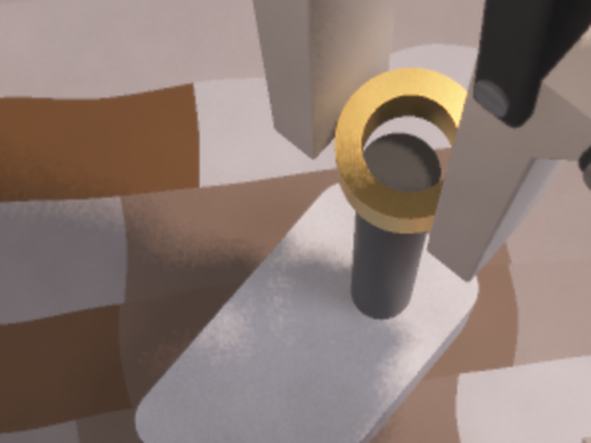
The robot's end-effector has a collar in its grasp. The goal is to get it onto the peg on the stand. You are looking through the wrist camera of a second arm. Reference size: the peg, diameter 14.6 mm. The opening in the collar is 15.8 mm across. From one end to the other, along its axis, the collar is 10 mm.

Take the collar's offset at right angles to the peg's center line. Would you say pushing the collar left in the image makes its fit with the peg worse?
No
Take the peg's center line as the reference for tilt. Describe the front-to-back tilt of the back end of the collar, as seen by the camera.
Leaning toward the camera
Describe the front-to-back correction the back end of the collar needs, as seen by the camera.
Leaning away from the camera
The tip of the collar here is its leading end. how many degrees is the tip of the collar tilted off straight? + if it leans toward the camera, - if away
-9°
